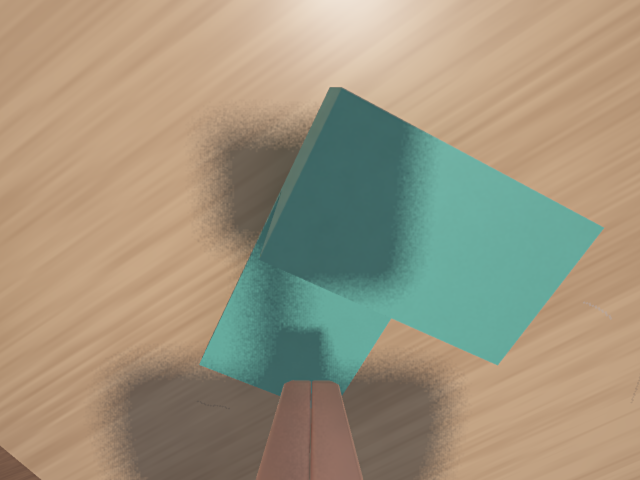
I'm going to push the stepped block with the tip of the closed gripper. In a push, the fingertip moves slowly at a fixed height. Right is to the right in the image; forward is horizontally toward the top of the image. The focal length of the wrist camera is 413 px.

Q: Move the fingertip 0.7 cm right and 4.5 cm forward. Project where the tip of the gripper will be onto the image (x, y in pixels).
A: (348, 195)

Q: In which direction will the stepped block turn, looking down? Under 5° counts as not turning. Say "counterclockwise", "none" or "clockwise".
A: clockwise

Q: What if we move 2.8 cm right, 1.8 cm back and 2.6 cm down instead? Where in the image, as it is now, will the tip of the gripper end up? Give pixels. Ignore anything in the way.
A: (405, 377)

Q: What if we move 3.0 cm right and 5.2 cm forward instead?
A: (468, 158)

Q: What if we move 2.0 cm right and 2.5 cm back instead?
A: (391, 468)
